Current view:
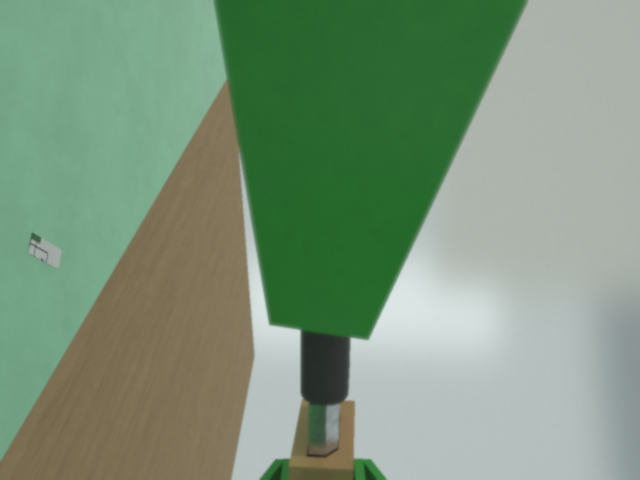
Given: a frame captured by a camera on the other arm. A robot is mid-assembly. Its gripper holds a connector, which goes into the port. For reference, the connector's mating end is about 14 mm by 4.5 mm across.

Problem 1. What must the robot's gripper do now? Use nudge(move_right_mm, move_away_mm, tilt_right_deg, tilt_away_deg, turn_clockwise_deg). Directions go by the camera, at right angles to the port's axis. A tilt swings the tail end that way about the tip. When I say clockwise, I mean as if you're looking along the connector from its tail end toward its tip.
nudge(-0.1, 0.0, 0, 0, 0)
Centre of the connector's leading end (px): (325, 429)
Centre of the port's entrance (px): (325, 430)
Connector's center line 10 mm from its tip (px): (326, 374)
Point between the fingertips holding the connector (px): (324, 303)
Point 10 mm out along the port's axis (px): (325, 375)
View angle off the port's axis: 56 degrees
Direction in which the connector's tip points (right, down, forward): [-0.01, 0.97, 0.26]
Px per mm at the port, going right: 6.0
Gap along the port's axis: 0.2 mm
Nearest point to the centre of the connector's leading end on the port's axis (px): (325, 429)
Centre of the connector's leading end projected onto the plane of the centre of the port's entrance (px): (325, 430)
